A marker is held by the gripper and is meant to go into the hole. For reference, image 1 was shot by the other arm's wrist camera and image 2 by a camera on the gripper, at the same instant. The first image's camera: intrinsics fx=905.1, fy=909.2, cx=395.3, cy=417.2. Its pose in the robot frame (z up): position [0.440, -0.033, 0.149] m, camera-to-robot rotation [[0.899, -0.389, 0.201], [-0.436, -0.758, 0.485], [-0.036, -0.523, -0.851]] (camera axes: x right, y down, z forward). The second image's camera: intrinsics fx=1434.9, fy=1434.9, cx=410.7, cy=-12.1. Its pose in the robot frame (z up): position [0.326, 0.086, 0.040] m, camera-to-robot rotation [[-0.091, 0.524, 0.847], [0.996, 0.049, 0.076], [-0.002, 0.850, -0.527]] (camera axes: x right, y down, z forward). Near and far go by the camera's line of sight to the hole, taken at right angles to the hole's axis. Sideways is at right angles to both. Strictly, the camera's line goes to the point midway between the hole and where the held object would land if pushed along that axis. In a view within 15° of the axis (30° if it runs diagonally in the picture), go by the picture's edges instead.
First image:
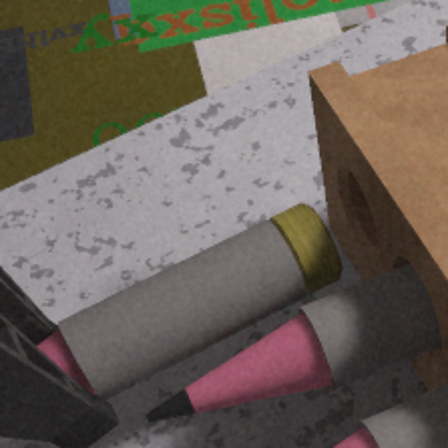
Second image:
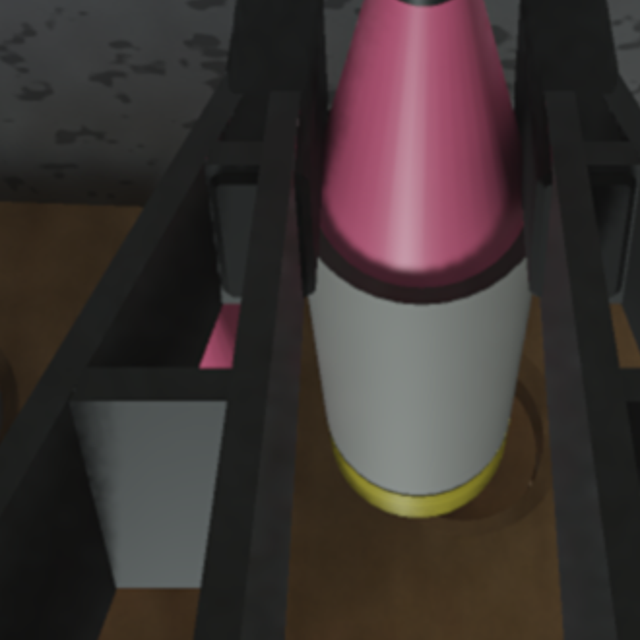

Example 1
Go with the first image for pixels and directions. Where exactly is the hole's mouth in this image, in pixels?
(357, 213)
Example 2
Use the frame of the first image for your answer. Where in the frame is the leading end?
(323, 240)
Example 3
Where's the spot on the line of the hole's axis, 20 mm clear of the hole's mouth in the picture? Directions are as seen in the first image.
(277, 244)
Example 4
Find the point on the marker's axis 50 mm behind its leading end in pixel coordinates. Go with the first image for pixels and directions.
(117, 343)
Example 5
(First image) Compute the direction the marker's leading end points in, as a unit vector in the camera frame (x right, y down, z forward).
[0.85, -0.48, 0.21]
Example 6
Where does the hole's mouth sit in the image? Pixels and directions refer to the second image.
(464, 429)
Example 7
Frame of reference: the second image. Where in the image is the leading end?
(418, 429)
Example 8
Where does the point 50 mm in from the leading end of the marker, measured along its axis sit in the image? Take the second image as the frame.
(420, 231)
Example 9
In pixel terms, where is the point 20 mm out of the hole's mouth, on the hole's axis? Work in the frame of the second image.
(487, 378)
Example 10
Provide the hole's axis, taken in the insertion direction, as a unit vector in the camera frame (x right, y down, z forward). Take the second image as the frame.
[-0.09, 0.52, 0.85]
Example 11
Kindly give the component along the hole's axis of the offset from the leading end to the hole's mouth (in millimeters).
11.1 mm
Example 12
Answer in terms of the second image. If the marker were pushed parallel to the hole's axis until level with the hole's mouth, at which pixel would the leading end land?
(408, 454)
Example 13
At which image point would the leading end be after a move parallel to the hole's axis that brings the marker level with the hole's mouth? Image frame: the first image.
(368, 222)
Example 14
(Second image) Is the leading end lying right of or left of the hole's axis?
left
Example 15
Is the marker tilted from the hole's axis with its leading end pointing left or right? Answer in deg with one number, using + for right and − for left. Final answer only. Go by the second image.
6
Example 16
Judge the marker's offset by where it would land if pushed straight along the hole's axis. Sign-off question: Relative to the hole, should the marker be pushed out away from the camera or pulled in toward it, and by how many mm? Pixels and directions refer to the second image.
Out away from the camera, 5.3 mm
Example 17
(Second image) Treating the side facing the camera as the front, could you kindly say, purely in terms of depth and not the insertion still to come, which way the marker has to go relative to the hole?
Toward the back
